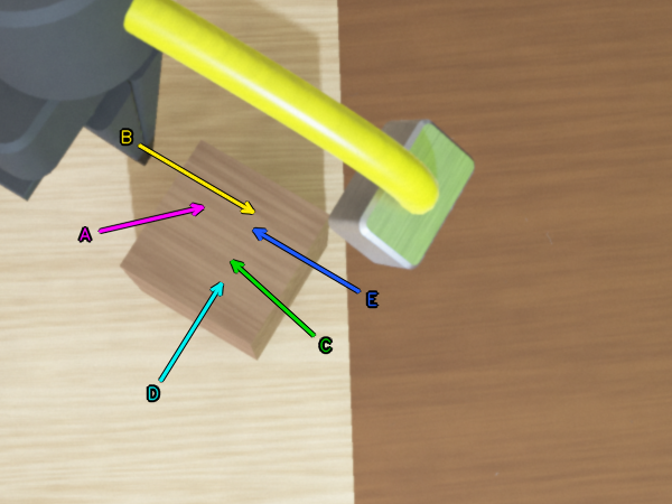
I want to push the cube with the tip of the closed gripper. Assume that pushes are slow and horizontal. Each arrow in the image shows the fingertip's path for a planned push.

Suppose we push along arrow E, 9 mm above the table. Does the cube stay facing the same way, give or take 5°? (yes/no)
no

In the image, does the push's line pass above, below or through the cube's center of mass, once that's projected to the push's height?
Above it

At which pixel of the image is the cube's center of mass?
(230, 255)

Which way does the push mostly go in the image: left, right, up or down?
left

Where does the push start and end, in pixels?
From (358, 291) to (254, 230)
